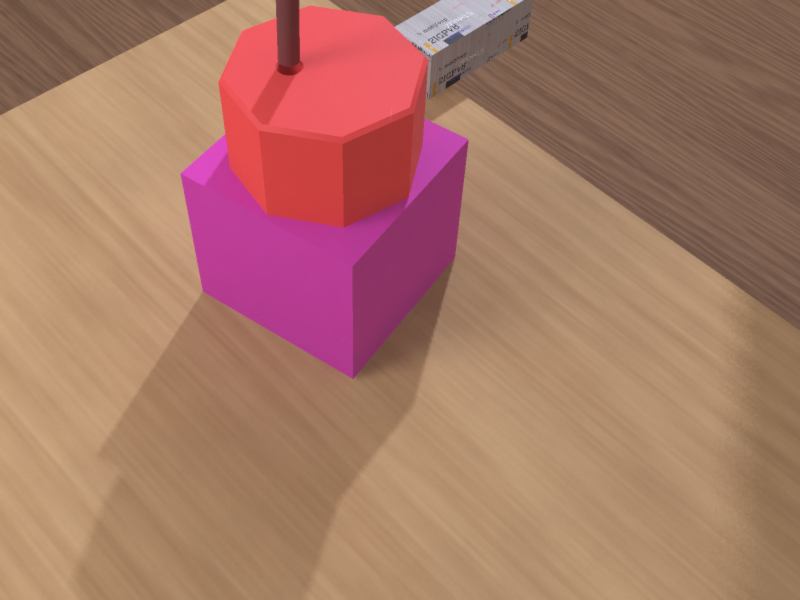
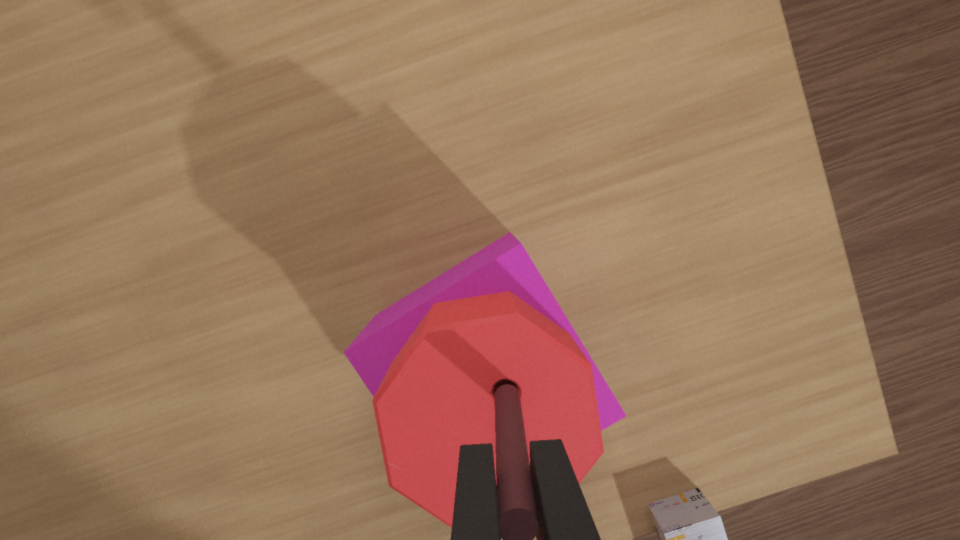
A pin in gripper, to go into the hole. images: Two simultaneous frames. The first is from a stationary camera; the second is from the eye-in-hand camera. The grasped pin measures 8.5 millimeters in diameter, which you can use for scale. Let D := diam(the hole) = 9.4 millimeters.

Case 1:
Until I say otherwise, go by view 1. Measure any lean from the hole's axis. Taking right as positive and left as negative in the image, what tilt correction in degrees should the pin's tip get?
2°
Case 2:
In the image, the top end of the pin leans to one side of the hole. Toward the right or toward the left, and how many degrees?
Toward the right, 2°
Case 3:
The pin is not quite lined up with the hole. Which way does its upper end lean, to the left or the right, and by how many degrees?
To the right, 2°
